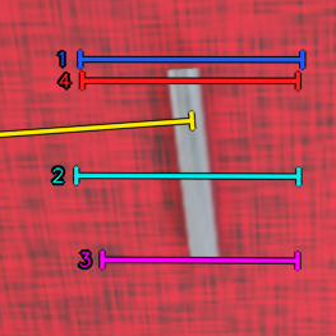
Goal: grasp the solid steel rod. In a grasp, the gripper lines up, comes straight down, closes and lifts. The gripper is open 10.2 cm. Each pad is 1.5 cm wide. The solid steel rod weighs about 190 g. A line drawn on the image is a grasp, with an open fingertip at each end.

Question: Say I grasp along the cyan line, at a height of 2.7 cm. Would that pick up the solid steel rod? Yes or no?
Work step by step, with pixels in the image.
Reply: Open fingertips: [76, 175] and [298, 176]
Way in: clear.
Between the pads: nothing. They close 0.8 cm short of it.
Answer: No
